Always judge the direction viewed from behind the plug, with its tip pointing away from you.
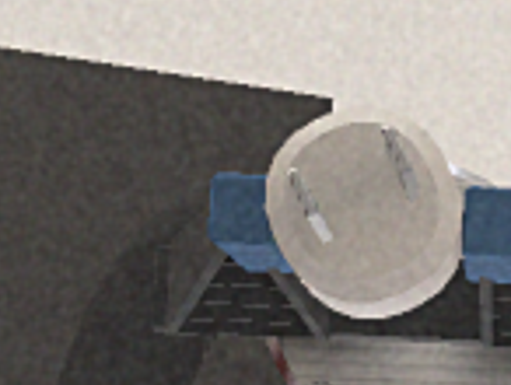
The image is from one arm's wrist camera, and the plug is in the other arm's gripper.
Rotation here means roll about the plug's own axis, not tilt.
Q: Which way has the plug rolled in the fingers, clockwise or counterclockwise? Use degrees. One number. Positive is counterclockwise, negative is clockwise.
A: -28
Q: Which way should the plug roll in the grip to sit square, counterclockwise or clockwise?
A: counterclockwise
